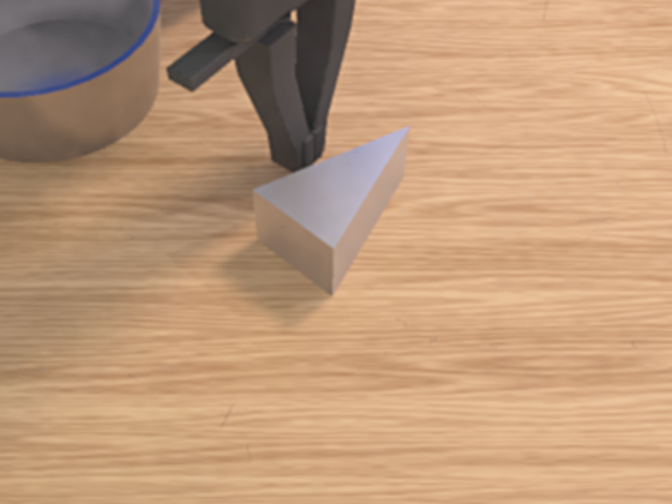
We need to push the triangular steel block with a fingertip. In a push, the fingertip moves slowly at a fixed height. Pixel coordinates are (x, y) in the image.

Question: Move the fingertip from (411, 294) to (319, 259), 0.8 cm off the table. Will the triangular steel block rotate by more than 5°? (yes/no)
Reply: yes
